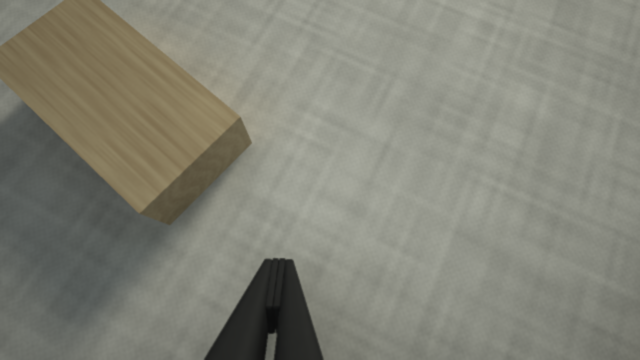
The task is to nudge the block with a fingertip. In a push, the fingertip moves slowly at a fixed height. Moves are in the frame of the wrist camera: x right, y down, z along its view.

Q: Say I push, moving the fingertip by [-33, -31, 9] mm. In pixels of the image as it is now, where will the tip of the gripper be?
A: [182, 169]

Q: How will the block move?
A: It slides along with almost no turn.
